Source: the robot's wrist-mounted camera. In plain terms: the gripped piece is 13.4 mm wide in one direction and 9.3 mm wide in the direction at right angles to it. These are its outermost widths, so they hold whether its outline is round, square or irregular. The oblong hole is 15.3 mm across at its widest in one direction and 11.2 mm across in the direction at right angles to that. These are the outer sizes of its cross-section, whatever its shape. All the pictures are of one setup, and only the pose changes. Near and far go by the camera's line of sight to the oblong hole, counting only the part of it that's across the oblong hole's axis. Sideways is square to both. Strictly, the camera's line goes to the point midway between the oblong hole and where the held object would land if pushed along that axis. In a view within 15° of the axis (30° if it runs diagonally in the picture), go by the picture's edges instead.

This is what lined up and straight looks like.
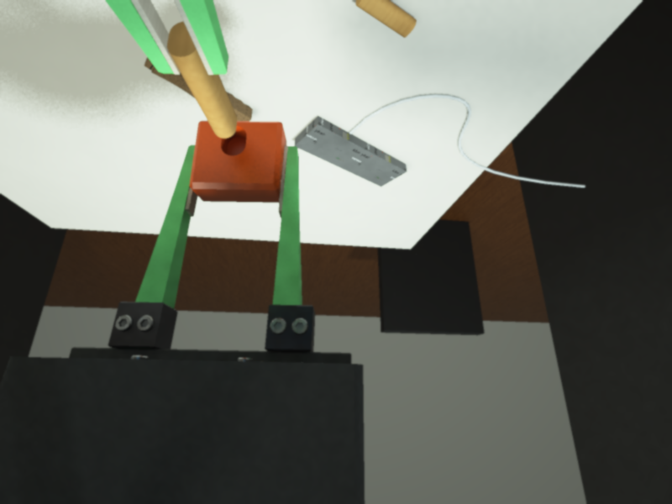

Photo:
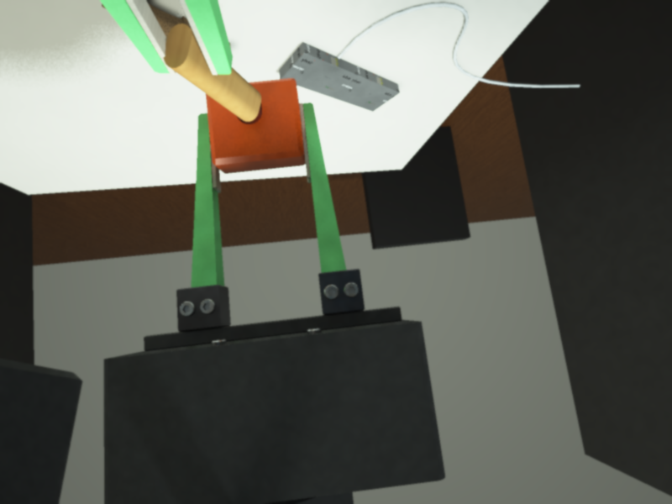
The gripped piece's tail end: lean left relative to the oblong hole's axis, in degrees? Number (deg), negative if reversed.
17

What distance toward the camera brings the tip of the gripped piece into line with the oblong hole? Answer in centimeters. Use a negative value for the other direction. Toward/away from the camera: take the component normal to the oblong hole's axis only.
-0.2

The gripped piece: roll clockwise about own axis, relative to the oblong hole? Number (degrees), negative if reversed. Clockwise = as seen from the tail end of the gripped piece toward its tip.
22
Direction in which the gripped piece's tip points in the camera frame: [0.30, 0.03, 0.95]
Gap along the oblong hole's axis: 0.4 cm

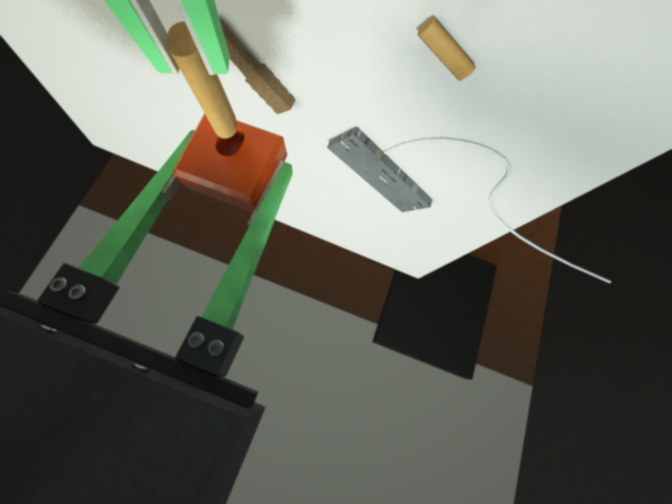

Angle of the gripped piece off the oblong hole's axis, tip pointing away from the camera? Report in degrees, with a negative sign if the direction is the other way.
-2

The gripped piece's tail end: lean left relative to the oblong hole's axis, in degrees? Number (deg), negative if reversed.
0

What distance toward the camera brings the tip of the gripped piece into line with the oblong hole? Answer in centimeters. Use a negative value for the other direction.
0.1

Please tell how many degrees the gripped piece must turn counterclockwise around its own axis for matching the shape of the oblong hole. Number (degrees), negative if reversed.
-31
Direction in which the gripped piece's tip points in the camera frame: [0.01, 0.26, 0.97]
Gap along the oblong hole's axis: 1.0 cm

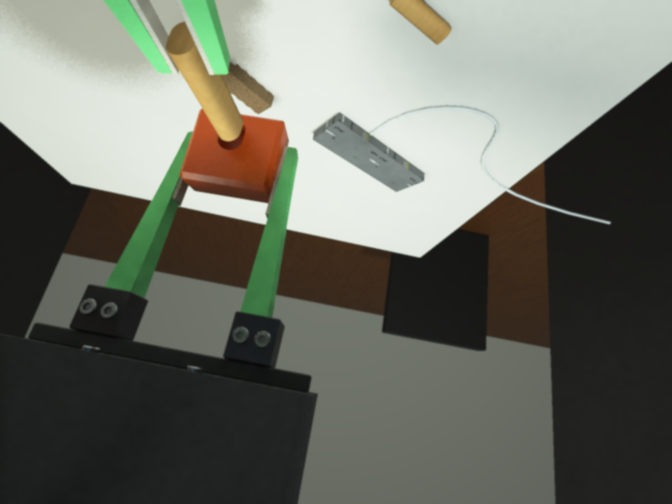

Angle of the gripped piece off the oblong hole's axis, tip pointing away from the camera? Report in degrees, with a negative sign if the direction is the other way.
-6

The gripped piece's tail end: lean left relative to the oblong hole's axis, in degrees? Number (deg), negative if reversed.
1

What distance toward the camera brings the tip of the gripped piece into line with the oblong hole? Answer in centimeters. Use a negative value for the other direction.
-0.2

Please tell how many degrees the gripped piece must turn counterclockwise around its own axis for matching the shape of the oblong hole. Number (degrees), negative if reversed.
-1
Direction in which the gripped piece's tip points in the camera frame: [0.07, 0.31, 0.95]
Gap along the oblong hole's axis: 0.6 cm

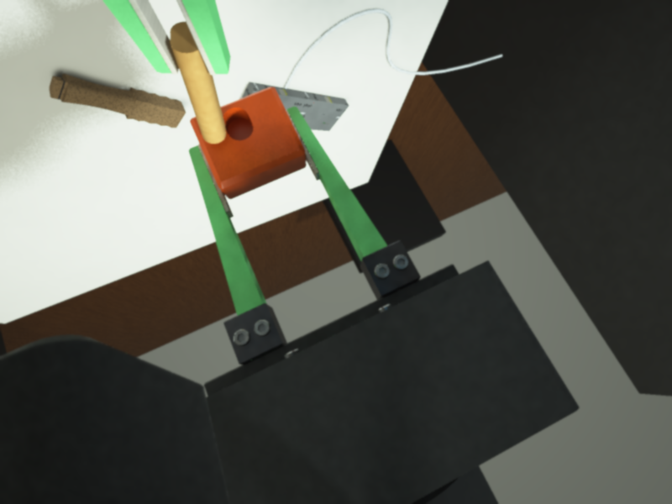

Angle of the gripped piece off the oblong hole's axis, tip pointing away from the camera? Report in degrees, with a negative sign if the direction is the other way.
-8

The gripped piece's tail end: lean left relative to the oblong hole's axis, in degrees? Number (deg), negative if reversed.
-9

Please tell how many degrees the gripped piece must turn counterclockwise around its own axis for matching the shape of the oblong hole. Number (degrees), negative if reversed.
16
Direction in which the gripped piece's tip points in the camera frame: [-0.12, 0.35, 0.93]
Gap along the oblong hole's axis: 0.2 cm

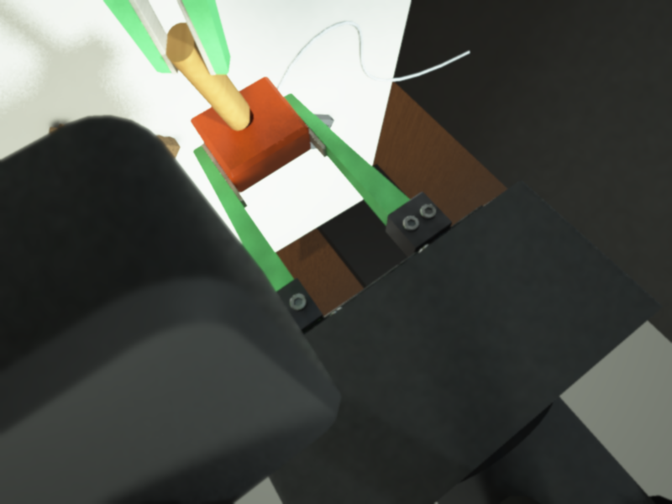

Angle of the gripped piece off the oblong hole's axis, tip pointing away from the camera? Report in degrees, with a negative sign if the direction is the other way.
3

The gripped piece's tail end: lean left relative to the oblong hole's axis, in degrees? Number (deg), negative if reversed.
11

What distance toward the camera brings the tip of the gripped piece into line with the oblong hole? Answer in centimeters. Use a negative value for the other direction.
-0.2

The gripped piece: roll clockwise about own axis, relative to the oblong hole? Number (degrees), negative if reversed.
35
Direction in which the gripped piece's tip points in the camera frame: [0.16, 0.15, 0.98]
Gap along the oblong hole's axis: 0.1 cm

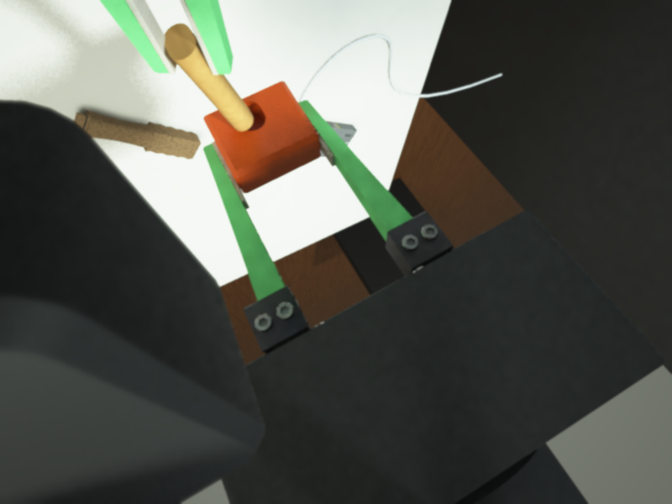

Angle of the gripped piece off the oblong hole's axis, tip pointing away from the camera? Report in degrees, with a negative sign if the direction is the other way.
2

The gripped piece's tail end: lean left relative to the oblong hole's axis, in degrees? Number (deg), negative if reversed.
11

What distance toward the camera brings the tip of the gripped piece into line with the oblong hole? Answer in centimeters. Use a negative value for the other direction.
0.0

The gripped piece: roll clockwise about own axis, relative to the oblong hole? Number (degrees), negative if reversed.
1
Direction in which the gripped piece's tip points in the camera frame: [0.19, 0.17, 0.97]
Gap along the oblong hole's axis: 0.1 cm

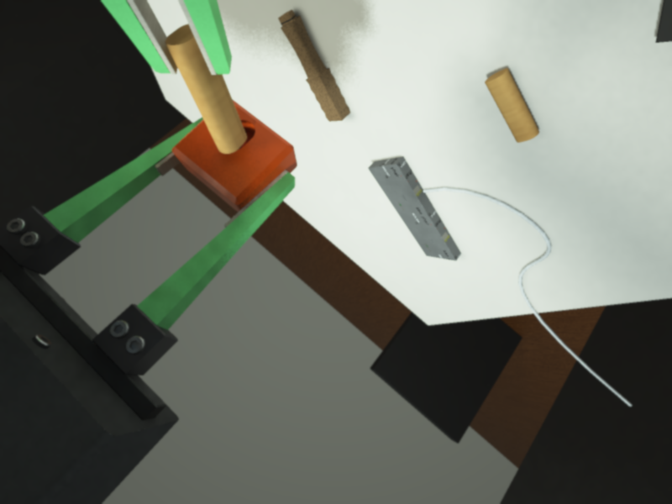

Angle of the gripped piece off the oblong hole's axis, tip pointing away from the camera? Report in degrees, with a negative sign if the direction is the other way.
-18

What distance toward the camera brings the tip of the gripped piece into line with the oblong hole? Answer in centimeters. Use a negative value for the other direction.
-0.4

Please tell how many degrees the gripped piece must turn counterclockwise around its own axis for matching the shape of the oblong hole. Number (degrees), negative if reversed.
-14
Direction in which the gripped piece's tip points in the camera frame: [0.11, 0.54, 0.84]
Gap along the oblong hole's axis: 0.2 cm
